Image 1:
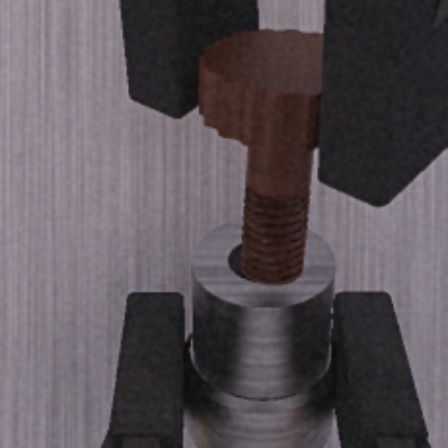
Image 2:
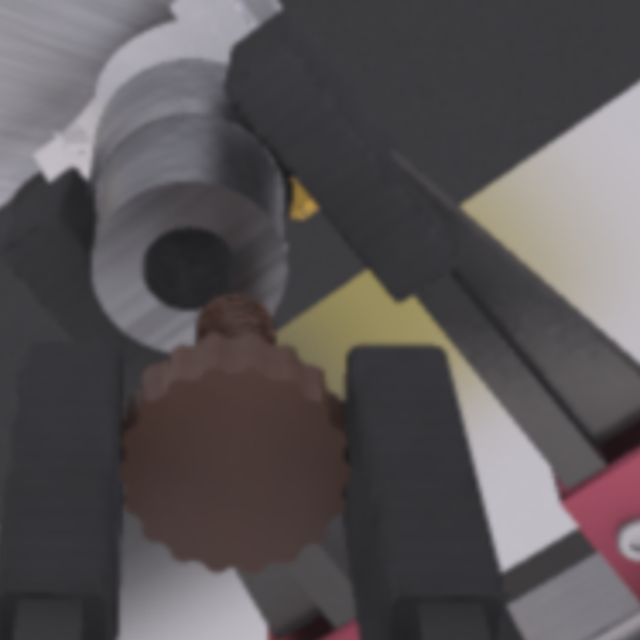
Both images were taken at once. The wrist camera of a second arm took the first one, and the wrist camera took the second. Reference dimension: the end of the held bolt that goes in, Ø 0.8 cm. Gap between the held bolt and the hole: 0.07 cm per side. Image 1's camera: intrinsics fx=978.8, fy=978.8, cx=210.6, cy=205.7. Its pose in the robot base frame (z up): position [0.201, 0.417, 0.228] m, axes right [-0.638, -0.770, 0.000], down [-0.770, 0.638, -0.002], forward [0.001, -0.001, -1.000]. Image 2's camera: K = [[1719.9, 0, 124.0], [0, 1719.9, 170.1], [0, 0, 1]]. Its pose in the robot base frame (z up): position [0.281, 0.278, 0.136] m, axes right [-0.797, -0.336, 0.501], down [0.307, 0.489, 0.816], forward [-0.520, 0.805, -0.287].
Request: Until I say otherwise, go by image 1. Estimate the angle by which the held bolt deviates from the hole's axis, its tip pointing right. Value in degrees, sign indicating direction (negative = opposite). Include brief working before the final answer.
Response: Tip at (271, 268)
20 mm back along its center line: (282, 123)
If it were straight, that would be at (276, 130)
The difference has a component of 5.5 px right
At about 8.85 px/mm, that's 5.5 / 8.85 = 0.6 mm
Its tail end leans asin(0.6 / 20) = 2° that way, so its tip points left
So: -2

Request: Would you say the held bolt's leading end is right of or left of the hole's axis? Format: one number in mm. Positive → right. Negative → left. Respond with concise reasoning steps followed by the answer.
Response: Tip at (271, 268), hole at (263, 260)
Gap along the axis ≈ 3.7 mm
Pushed straight in, it lands at (270, 291)
Its miss has a component of 8.6 px right
Scale that way ≈ 7.76 px/mm
Offset = 8.6 / 7.76 = 1.1 mm
So: 1.1

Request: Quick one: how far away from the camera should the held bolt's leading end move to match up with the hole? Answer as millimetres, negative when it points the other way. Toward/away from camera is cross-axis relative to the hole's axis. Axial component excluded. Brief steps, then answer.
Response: Image 1: tip at (271, 268), hole at (263, 260)
Image 2: tip at (235, 329), hole at (189, 269)
Let g be the gap along the axis, d the offset away from image 1's camera, and s the offset to the right in image 1
s ≈ 1.1 mm
In image 1 it looks -1.0 mm out along the axis: 0.79 g + 0.62 d = -1.0
In image 2 it looks 5.7 mm out along the axis: 0.46 g - 0.72 d - 0.52 s = 5.7
Solving: g = 3.7 mm, d = -6.3 mm
So: 6.3
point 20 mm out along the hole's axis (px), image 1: (267, 129)
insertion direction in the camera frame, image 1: [0.01, 0.82, 0.58]
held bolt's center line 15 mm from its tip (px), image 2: (234, 400)
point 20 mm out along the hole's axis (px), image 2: (187, 376)
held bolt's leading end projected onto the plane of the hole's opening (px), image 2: (235, 310)
